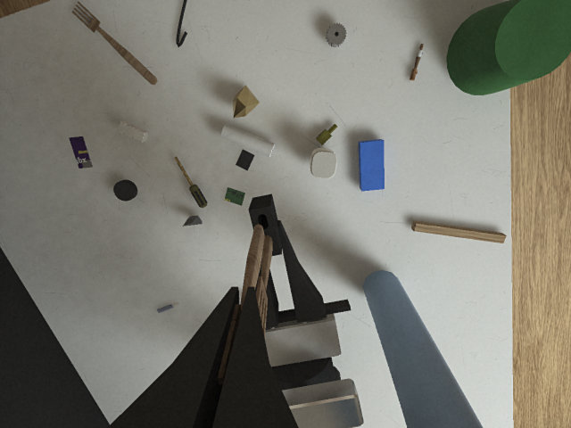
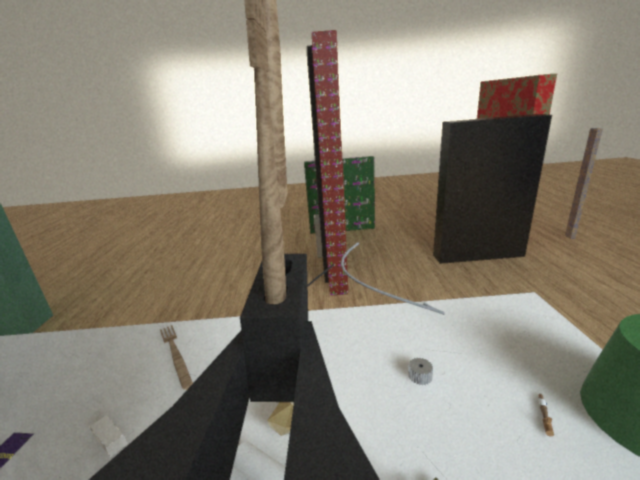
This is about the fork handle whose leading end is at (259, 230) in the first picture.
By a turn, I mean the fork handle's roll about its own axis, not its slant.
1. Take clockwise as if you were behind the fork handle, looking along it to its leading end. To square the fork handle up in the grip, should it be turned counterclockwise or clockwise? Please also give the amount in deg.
clockwise, 11 deg
